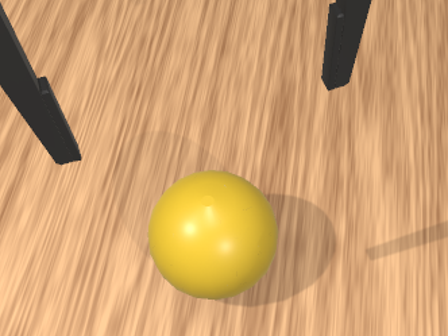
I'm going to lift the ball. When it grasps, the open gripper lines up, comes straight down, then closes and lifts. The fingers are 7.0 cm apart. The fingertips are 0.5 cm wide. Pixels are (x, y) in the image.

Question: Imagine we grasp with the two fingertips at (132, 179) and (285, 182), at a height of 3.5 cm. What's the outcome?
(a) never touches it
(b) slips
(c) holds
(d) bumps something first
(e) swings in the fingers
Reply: b
